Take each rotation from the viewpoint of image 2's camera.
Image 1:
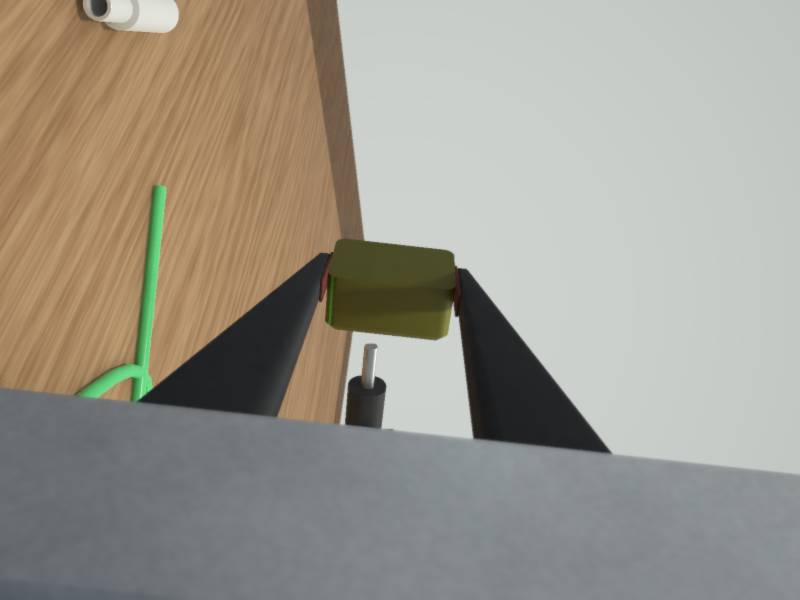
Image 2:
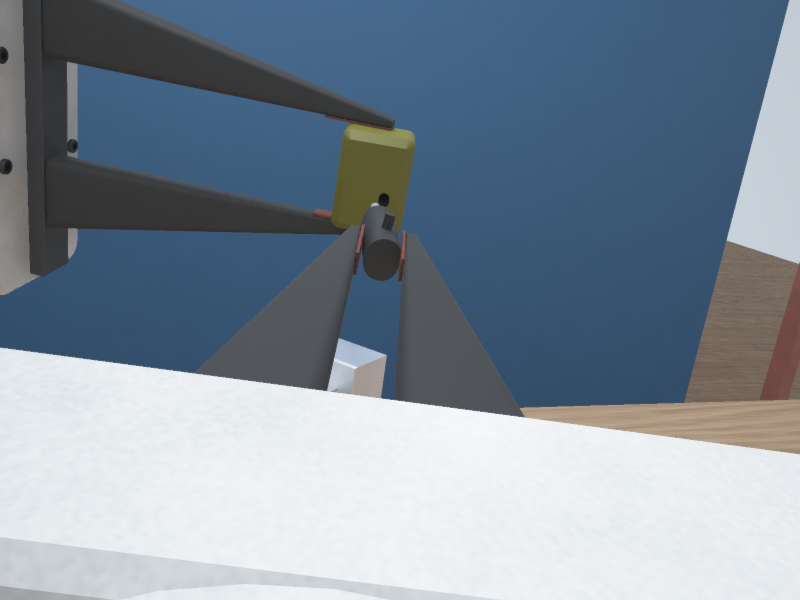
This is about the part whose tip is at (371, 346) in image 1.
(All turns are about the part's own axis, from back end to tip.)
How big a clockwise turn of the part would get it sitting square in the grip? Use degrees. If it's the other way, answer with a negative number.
-9
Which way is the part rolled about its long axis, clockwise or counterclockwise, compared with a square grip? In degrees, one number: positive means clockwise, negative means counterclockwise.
9
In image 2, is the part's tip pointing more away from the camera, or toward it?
away
